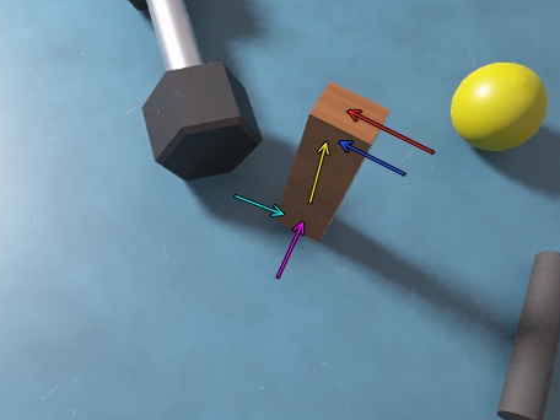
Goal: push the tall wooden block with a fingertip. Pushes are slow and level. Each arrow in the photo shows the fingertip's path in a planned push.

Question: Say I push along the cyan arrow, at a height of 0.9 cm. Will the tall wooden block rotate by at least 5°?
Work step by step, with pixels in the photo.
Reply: The push goes from [235, 196] to [282, 214].
In the photo, it goes mostly right.
The center of mass is at [323, 173]. Projected to the push's height, it's at [307, 210].
The push's line passes below the center of mass.
Pushing right, below the center of mass, turns it counterclockwise.
Answer: Yes
